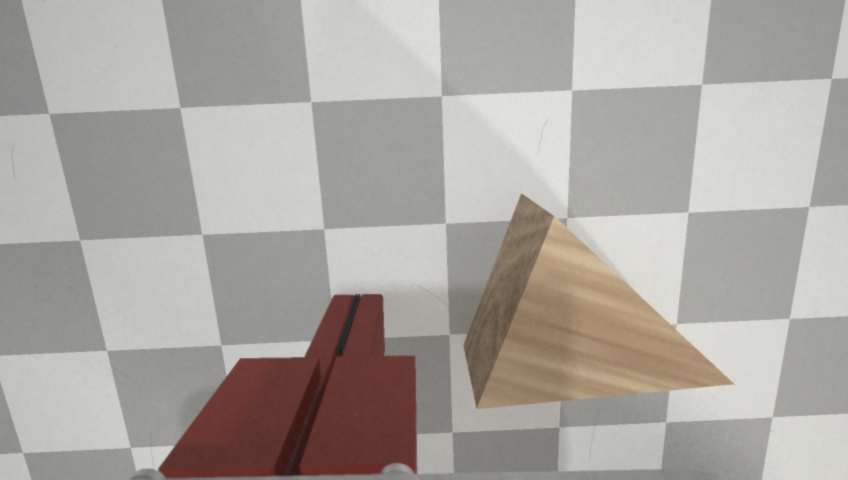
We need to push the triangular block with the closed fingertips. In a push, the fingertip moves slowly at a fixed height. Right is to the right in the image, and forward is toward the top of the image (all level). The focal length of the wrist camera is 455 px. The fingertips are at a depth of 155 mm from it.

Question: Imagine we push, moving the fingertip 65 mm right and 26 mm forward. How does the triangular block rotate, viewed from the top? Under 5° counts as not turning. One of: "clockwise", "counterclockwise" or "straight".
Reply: clockwise

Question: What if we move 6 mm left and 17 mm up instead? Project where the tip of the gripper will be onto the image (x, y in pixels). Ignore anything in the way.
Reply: (333, 348)
